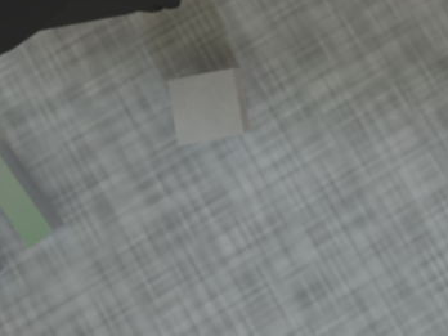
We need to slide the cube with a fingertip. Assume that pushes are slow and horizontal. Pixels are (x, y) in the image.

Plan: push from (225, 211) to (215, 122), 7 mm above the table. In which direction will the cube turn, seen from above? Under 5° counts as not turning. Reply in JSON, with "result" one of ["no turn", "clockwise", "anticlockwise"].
{"result": "no turn"}
